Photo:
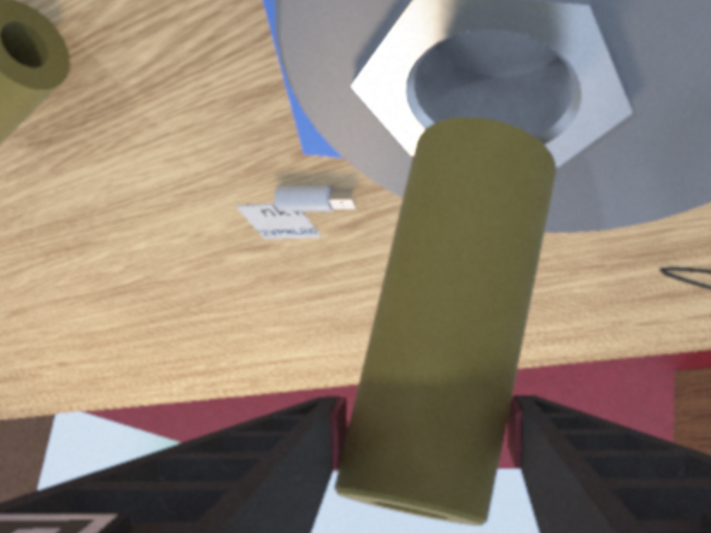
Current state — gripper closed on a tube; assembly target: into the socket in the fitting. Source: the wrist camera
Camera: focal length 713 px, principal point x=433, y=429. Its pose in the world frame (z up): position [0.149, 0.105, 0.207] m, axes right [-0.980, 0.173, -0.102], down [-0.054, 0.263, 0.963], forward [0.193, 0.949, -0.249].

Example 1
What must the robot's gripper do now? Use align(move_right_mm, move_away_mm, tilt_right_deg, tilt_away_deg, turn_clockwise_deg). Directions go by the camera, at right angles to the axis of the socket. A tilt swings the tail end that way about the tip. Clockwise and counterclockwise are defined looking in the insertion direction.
align(0.1, -2.3, 6, -4, 0)
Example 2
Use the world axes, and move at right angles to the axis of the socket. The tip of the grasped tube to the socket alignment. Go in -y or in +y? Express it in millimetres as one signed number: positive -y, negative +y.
+2
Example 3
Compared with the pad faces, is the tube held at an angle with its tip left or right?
right
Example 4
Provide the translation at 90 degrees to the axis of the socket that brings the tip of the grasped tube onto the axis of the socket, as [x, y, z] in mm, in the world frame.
[-0.5, -2.2, 0.0]
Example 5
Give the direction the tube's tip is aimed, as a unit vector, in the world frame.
[-0.12, -0.05, -0.99]
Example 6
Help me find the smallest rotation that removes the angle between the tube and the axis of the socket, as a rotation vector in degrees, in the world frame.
[3, -7, 0]
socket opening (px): x=491, y=99
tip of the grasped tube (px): x=485, y=162
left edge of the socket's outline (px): x=413, y=93
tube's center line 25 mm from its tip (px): x=463, y=262
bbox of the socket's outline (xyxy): [413, 37, 572, 150]
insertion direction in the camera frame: [0.10, -0.96, 0.25]
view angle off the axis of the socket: 51°
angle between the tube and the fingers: 65°
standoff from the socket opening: 15 mm
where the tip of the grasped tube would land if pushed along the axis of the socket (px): x=490, y=106
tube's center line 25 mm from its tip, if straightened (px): x=475, y=260
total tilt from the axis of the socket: 7°
